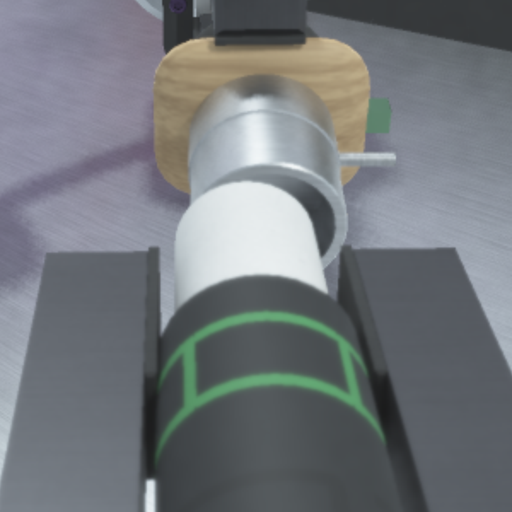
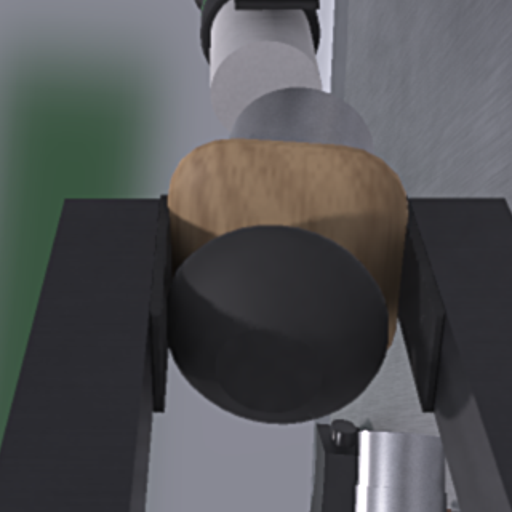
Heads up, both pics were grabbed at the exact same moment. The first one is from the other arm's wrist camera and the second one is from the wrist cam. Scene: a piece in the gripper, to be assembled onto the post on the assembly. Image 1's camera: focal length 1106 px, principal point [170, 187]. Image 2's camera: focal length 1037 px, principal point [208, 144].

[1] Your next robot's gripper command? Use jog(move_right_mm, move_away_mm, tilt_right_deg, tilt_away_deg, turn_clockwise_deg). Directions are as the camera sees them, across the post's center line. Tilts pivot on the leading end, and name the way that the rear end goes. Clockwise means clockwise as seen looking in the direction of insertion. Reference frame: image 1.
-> jog(-3.9, -5.9, -2, 8, 0)
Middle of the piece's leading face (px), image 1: [268, 228]
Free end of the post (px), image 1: [244, 244]
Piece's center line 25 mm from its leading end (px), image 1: [261, 143]
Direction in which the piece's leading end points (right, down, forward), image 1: [-0.02, 0.57, -0.82]
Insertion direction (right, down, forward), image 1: [0.00, 0.45, -0.89]
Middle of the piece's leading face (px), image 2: [300, 152]
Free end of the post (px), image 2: [266, 93]
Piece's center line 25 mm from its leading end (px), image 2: [288, 233]
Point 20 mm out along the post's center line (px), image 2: [271, 144]
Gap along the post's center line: 13.9 mm
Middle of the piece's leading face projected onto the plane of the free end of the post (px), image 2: [294, 117]
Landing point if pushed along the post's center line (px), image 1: [276, 275]
